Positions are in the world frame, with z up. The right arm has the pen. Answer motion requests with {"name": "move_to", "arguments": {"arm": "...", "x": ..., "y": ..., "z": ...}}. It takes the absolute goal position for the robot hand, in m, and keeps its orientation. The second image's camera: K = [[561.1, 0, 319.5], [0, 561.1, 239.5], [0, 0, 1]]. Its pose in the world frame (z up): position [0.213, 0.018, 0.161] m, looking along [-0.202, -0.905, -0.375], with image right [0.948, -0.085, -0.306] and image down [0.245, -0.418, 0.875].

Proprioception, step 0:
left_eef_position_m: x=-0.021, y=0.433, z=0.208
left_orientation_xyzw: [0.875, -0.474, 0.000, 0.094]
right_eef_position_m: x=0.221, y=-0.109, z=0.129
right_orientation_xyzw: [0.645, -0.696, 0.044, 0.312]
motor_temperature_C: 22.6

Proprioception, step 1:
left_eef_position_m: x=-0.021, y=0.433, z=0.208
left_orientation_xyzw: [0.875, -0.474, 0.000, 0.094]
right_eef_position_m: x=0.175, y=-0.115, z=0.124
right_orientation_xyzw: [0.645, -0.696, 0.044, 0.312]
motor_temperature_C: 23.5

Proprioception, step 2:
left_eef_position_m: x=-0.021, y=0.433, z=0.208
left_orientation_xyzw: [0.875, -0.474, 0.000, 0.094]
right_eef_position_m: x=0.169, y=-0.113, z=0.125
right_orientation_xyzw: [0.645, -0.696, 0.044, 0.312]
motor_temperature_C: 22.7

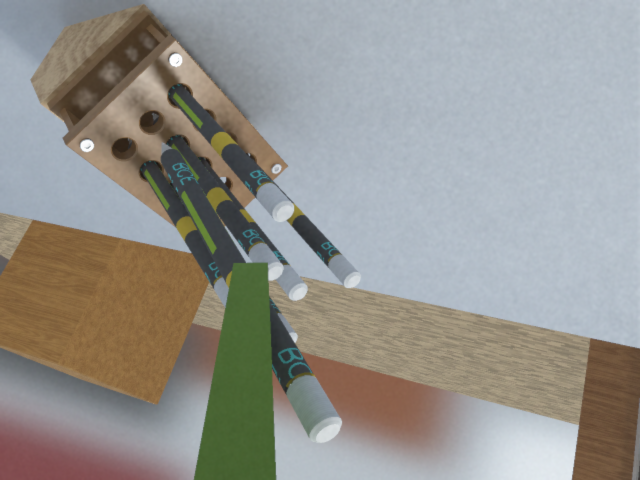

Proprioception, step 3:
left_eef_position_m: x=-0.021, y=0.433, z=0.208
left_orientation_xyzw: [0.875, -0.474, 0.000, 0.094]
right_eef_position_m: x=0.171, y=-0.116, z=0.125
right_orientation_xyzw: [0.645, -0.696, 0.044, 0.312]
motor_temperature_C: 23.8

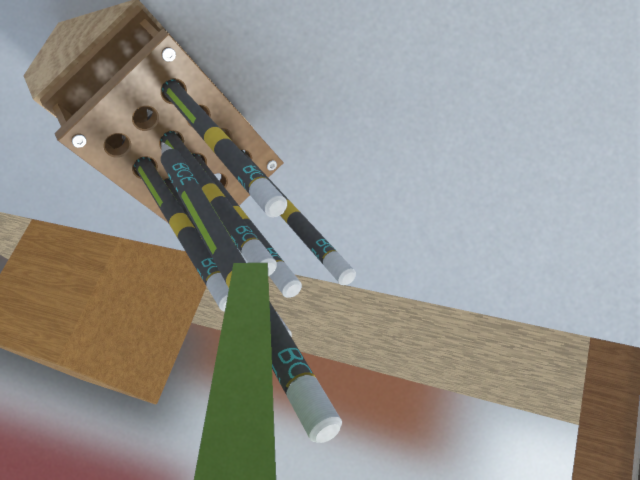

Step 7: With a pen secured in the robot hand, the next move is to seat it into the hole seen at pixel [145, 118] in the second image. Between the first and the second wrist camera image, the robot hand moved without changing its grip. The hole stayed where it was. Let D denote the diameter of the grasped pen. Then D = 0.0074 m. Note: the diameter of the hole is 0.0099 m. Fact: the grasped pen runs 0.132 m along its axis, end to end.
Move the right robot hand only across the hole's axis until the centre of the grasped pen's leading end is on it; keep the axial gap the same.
{"name": "move_to", "arguments": {"arm": "right", "x": 0.173, "y": -0.122, "z": 0.126}}

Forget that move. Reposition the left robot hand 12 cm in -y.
{"name": "move_to", "arguments": {"arm": "left", "x": -0.021, "y": 0.313, "z": 0.208}}
